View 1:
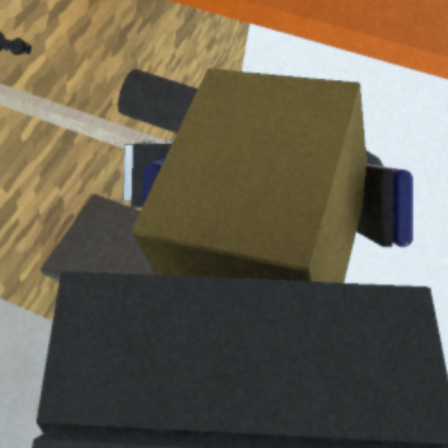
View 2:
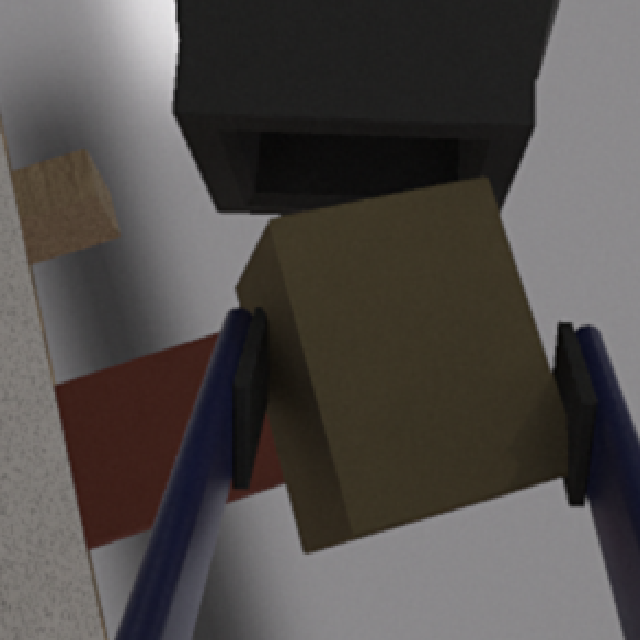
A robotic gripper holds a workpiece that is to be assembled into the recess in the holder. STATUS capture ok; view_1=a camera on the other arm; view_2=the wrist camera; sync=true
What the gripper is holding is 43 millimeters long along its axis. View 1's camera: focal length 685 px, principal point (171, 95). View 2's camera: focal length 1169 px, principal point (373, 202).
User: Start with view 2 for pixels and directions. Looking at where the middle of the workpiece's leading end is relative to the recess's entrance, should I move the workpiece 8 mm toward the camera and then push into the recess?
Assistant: Not yet. That move goes the wrong way. Tilt the workpiece's rear end 18° left, pivoting on its leading end. Roll it 15° counterclockwise, as seen from its rear end. Move the workpiece 8 mm away from the camera. Then slide it straight in.
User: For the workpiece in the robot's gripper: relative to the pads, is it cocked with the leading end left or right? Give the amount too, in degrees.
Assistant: 19° left
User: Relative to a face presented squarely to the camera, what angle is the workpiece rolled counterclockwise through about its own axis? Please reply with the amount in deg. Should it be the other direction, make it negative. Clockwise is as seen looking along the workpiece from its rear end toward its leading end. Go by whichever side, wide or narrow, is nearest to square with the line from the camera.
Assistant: -18
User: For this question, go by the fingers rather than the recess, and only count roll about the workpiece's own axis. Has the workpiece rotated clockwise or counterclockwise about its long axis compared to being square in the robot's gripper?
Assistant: clockwise
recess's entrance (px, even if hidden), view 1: (233, 342)
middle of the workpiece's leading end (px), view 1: (232, 296)
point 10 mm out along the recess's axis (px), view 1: (233, 286)
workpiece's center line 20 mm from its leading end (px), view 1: (261, 209)
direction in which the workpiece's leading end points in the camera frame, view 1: [-0.36, 0.73, -0.59]
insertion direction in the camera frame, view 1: [-0.05, 0.77, -0.63]
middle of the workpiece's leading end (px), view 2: (353, 232)
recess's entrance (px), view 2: (355, 176)
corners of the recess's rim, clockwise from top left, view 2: (232, 134), (476, 143), (457, 210), (254, 203)
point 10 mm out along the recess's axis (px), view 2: (352, 235)
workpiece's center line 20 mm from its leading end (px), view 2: (390, 358)
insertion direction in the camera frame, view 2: [0.04, -0.96, 0.28]
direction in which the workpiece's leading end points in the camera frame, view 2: [-0.28, -0.92, 0.27]
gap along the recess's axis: 12 mm
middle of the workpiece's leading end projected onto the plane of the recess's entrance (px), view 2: (356, 159)
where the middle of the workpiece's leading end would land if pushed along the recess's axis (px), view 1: (232, 359)
